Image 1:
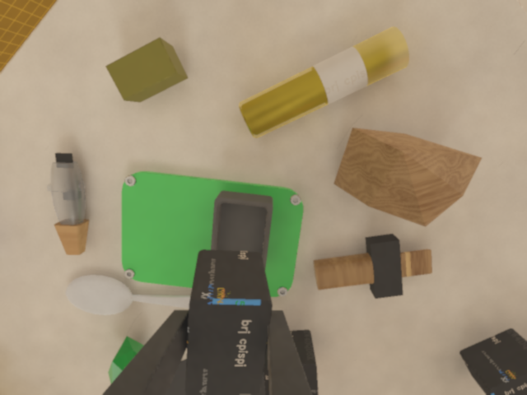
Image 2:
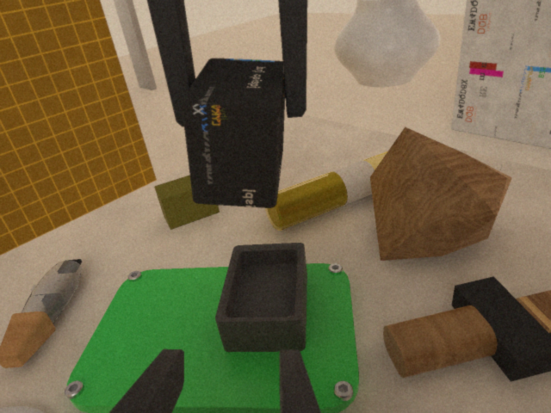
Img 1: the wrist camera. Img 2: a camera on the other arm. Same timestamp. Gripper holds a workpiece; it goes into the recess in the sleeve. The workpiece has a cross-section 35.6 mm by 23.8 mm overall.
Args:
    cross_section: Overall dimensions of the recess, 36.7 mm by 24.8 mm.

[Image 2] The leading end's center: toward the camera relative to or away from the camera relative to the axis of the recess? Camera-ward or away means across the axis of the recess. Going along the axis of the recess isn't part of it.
toward
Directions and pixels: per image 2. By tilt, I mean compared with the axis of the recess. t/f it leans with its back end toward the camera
true
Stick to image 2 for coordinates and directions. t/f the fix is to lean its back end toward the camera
false
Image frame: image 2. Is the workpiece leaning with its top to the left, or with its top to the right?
Top to the right
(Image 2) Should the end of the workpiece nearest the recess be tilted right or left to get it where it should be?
right
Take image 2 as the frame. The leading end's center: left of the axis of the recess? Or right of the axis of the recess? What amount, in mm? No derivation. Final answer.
left, 0.8 mm
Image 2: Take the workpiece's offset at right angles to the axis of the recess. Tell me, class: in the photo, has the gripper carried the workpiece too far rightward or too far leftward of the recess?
It has carried it too far leftward.
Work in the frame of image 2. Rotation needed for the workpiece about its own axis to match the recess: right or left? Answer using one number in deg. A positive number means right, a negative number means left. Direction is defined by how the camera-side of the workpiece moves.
0
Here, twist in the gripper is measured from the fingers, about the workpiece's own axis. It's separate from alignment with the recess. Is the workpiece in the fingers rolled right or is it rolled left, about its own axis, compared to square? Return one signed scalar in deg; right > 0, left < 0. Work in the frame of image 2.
-6
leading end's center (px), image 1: (227, 291)
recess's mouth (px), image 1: (240, 238)
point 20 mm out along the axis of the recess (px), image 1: (236, 254)
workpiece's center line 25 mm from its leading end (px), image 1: (227, 338)
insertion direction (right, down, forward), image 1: [0.03, -0.25, 0.97]
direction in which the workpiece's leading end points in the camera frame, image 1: [-0.11, -0.31, 0.94]
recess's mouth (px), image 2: (263, 278)
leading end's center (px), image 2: (242, 173)
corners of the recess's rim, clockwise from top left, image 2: (239, 249), (297, 246), (294, 314), (223, 315)
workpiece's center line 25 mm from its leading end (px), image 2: (240, 96)
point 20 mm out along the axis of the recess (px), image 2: (256, 236)
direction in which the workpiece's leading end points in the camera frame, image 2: [-0.02, 0.80, 0.59]
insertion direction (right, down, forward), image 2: [0.12, 0.84, 0.54]
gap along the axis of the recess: 47.3 mm
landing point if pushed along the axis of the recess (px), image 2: (262, 283)
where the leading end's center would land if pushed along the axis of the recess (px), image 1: (239, 244)
